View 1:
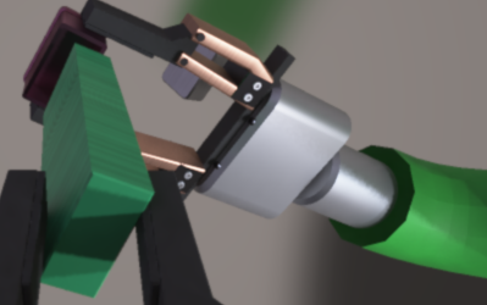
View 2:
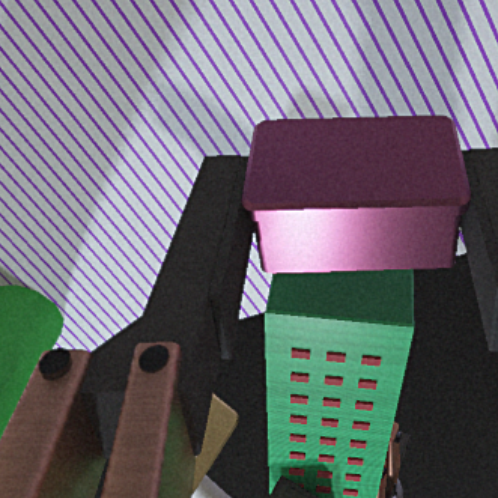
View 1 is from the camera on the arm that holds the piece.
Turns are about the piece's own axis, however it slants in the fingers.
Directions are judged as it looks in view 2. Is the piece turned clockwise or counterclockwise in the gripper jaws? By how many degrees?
23.8 deg counterclockwise

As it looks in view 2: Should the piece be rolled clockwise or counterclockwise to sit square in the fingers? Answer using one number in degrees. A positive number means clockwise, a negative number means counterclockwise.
23.8
